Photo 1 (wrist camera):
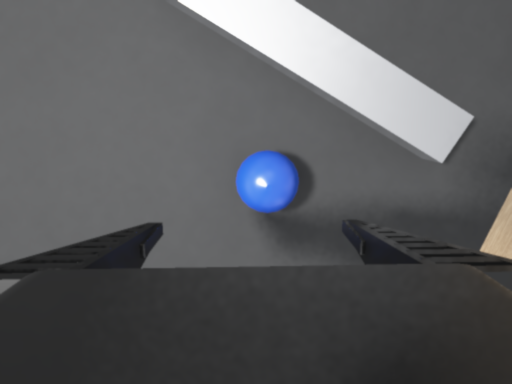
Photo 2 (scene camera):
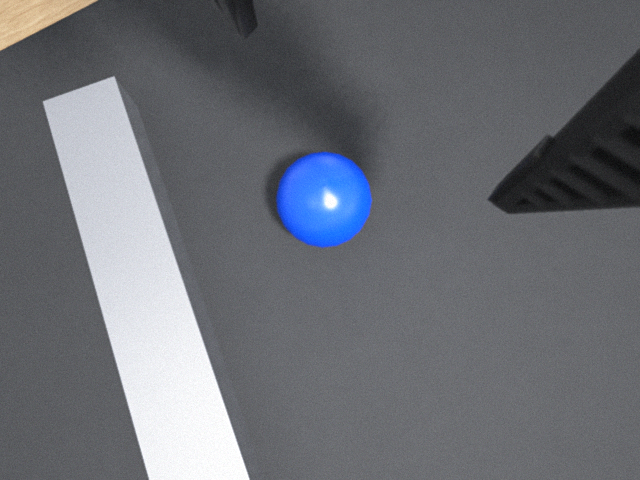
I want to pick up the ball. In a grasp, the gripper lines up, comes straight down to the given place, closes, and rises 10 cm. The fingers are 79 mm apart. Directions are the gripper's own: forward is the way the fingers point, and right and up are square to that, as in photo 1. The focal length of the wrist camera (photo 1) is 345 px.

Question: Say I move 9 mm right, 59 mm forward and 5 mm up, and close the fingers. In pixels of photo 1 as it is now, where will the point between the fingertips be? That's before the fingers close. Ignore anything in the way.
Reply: [266, 188]

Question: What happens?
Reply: It slips out of the fingers as they lift.

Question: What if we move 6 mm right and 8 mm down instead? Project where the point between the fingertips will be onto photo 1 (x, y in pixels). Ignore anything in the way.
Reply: [266, 244]

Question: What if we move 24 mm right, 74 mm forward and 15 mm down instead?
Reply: [288, 214]
